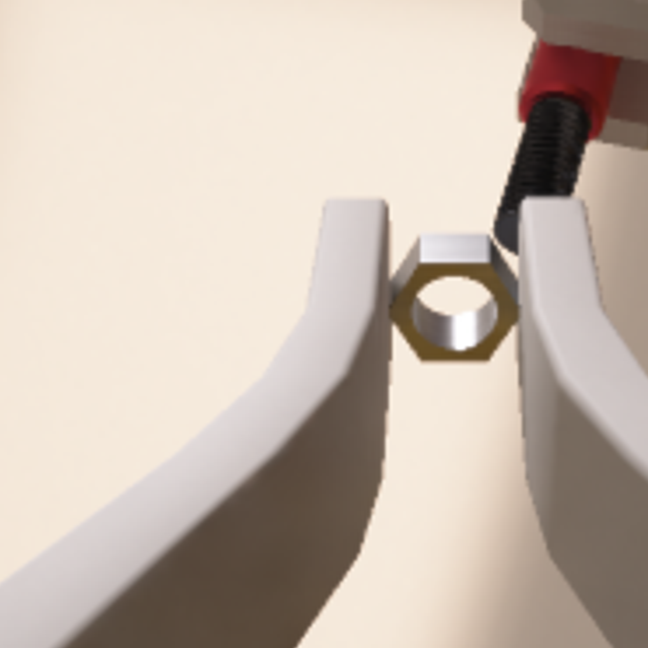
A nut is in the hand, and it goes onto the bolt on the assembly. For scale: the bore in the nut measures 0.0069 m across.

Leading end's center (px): (454, 280)
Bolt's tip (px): (525, 237)
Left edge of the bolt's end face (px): (492, 227)
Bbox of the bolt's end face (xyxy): [492, 213, 558, 259]
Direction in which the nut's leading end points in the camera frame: [0.00, -0.49, 0.87]
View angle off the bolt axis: 50 degrees
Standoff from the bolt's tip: 4.6 mm
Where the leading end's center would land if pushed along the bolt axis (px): (467, 240)

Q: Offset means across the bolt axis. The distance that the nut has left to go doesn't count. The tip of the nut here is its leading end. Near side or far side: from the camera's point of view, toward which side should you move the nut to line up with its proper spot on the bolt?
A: Near side

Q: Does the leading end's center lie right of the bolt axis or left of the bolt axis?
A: Left

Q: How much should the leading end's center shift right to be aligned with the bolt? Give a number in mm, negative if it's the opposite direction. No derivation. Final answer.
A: 4.6

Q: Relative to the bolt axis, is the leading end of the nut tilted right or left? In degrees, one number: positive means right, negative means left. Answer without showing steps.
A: -10

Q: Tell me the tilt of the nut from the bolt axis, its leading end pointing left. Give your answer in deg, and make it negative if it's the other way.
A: 10

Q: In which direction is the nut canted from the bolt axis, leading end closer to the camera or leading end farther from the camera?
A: Farther
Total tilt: 25 degrees
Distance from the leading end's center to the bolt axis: 5.4 mm
